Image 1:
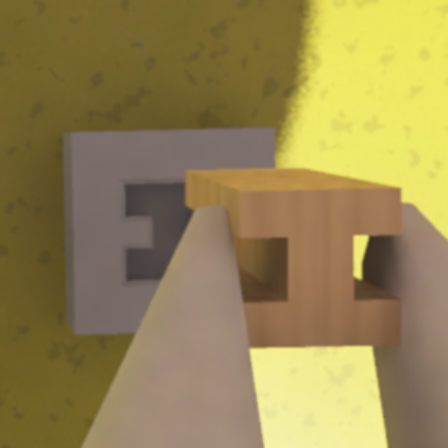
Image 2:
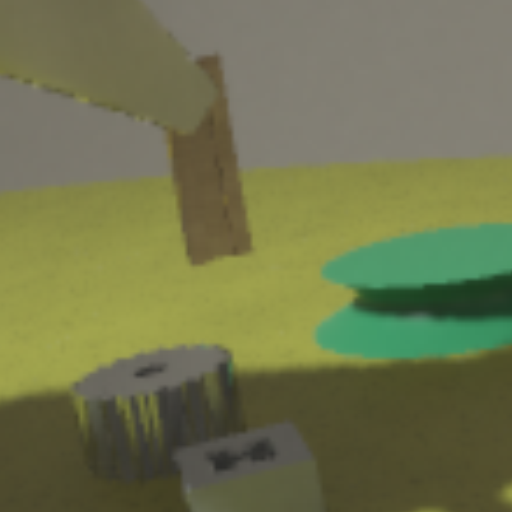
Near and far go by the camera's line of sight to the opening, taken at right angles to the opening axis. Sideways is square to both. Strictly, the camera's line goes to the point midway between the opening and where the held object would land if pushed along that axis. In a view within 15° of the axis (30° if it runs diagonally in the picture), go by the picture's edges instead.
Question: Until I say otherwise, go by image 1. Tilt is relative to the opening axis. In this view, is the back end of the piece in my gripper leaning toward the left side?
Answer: Yes
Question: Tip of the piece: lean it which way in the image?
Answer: Left
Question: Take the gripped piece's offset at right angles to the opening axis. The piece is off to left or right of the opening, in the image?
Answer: Right
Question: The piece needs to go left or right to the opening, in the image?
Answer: Left
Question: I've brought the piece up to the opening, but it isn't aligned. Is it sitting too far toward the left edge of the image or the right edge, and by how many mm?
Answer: The right edge, 0.7 mm
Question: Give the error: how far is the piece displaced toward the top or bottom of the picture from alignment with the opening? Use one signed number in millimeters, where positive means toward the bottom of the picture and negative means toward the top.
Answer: -3.2 mm
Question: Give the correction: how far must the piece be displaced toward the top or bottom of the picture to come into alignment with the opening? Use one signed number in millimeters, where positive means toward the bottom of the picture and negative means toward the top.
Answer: +3.2 mm
